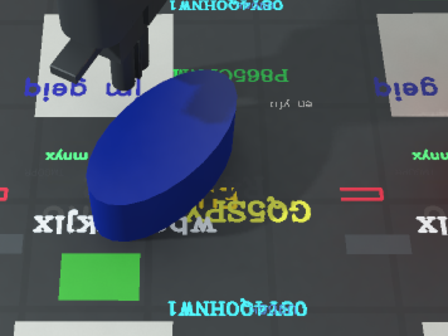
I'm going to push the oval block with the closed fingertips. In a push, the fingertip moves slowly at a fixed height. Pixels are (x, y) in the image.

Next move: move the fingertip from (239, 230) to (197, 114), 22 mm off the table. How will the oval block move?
It slides, and turns counterclockwise by about 40° (seen from above).
